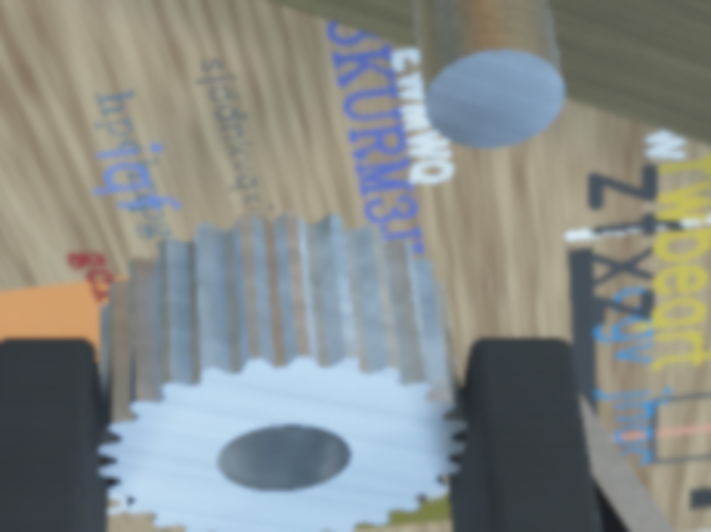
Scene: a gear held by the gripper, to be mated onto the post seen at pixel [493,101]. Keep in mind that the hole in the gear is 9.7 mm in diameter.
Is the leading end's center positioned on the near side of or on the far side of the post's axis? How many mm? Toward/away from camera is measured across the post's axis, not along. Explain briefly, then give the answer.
Leading end at [273, 320], post at [493, 101]
Gap along the axis ≈ 0.9 mm
Pushed straight on, it lands at [273, 310]
Its miss has a component of 191.3 px to the far side
Scale that way ≈ 9.1 px/mm
Offset = 191.3 / 9.1 = 21.0 mm
Answer: Far side, 21.0 mm

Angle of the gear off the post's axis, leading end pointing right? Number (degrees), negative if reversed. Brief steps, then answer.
Leading end at [273, 320]
10 mm back along its center line: [282, 433]
If it were straight, that would be at [275, 431]
The difference has a component of 6.7 px right
At about 13.79 px/mm, that's 6.7 / 13.79 = 0.5 mm
Its tail end leans asin(0.5 / 10) = 3° that way, so its leading end points left
Answer: -3

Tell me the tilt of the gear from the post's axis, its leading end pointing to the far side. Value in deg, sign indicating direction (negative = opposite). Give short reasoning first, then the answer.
If it were straight, the gear would be seen about 54° from end-on
It's seen about 55° from end-on
Its tail end leans 55 - 54 = 1° to the far side, so its leading end points to the near side
Answer: -1

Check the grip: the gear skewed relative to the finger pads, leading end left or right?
Left

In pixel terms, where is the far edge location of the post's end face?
[492, 148]

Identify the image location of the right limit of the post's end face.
[564, 95]

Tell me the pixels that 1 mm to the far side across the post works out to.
10.8

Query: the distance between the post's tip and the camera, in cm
10.0 cm

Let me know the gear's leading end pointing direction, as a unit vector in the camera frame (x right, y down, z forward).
[-0.05, -0.80, 0.60]
